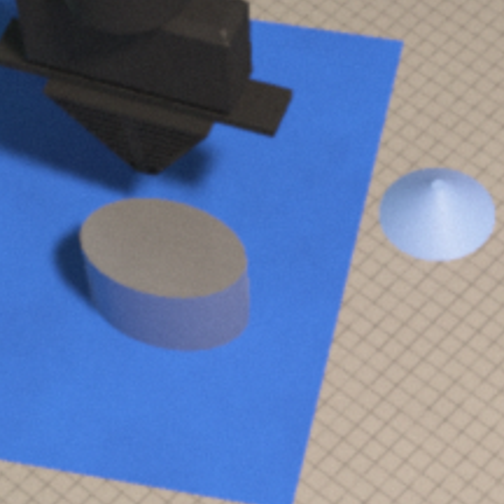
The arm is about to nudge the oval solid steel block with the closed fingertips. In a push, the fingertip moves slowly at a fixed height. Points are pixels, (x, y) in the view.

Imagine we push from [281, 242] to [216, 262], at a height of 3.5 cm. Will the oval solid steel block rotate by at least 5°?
Yes

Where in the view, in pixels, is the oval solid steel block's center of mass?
[166, 274]

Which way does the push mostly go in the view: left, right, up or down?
left
